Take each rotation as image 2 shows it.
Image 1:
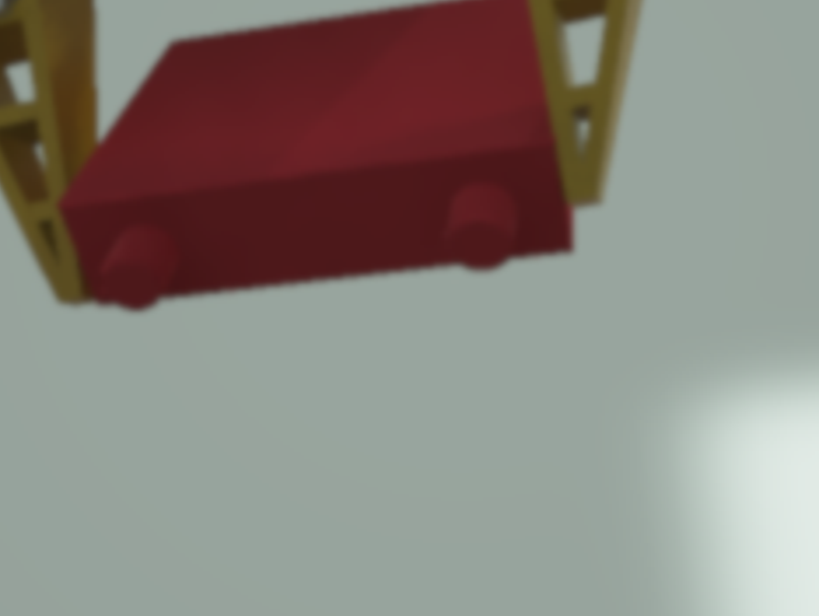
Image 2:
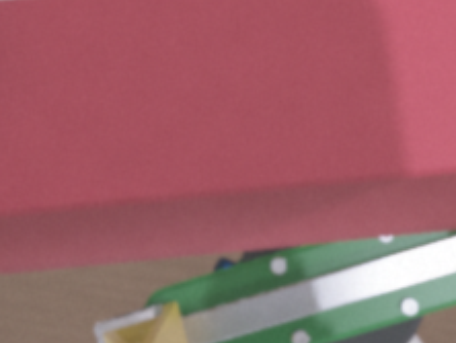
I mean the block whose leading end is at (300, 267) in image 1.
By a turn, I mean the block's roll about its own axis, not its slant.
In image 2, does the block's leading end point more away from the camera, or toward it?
Away
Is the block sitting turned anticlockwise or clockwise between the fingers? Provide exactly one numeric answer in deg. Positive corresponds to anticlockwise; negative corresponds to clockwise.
5
